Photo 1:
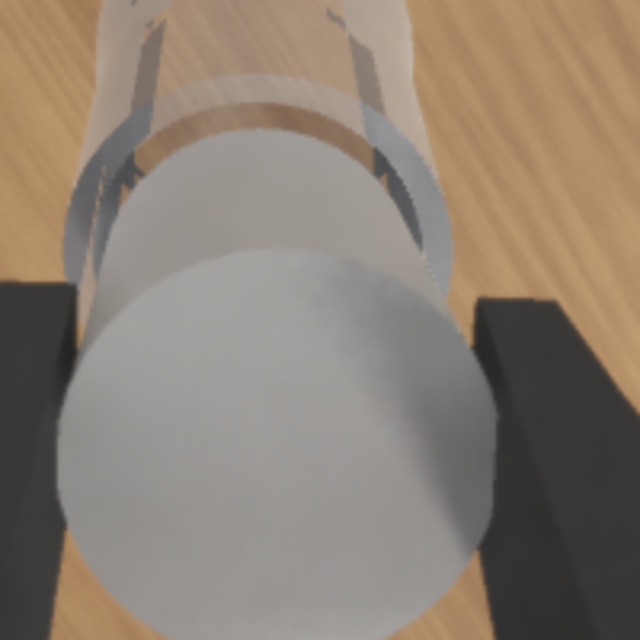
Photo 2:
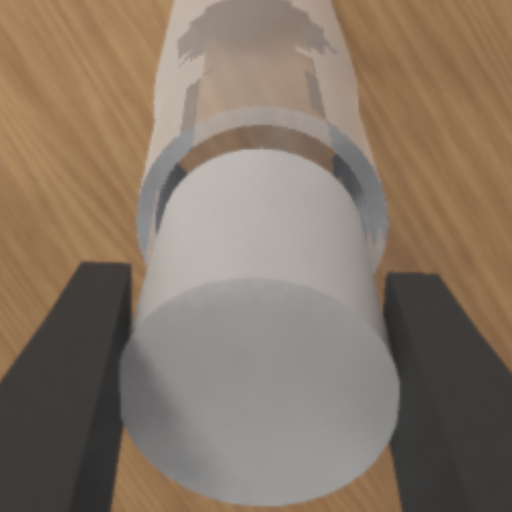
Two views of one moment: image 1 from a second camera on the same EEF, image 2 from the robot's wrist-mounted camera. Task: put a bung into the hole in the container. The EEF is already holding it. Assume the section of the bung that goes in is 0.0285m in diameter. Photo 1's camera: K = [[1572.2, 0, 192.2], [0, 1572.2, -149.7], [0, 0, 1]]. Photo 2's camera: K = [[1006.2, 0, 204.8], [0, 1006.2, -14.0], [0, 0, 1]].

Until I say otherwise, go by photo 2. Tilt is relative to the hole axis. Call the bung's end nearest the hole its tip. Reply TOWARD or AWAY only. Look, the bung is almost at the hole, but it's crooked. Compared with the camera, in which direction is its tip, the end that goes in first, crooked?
TOWARD
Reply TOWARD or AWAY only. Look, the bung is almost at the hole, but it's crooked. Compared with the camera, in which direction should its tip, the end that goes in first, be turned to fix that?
AWAY
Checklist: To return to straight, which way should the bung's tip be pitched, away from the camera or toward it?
The tip should be pitched 6° away from the camera.
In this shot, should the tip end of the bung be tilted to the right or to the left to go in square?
It should be tilted to the left.
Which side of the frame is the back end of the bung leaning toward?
Left
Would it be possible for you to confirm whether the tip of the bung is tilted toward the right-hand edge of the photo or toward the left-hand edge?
It is tilted toward the right-hand edge.
